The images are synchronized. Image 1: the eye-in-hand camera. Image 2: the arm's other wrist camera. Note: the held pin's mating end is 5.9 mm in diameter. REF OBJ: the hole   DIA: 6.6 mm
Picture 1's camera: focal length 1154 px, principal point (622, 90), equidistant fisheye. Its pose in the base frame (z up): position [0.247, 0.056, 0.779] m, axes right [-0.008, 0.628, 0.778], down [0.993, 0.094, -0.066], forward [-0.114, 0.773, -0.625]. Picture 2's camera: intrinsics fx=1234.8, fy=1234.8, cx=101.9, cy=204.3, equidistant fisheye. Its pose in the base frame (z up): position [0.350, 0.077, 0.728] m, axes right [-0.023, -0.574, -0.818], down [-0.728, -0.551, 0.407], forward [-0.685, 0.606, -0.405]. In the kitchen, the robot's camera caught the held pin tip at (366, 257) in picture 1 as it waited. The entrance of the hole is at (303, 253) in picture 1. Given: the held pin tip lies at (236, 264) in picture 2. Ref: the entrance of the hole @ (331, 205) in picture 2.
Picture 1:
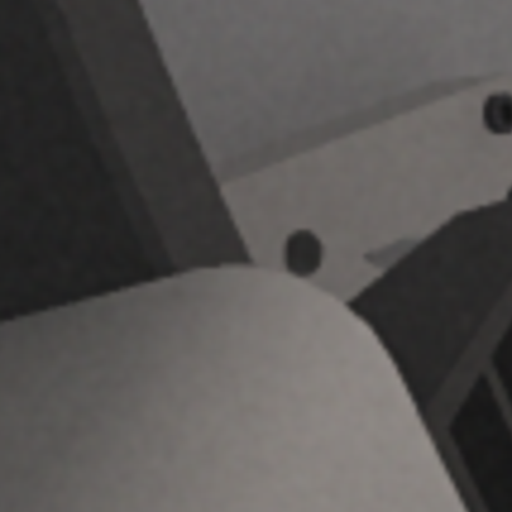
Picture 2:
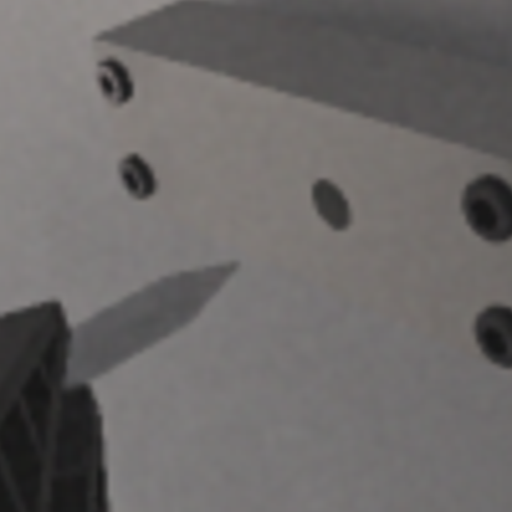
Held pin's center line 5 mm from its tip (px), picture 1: (390, 259)
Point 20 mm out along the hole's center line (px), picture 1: (396, 259)
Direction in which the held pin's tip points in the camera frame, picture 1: [-0.76, 0.06, 0.65]
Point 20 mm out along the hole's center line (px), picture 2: (196, 280)
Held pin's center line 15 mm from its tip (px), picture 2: (128, 327)
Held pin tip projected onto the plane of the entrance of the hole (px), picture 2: (335, 209)
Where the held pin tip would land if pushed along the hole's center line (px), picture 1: (299, 252)
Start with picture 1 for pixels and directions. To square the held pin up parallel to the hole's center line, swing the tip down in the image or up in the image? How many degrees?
Hard to tell from this view: somewhere between 16° up and 12° down. A closer look or another angle would help.
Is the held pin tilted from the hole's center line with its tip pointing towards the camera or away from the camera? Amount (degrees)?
Can't tell exactly from this view: somewhere between 18° towards and 11° away. I'd look again from closer, or from another side.
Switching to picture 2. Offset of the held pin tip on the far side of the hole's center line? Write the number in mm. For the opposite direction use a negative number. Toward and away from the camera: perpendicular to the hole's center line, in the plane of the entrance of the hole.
0
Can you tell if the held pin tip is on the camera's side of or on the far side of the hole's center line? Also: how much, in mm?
0 mm
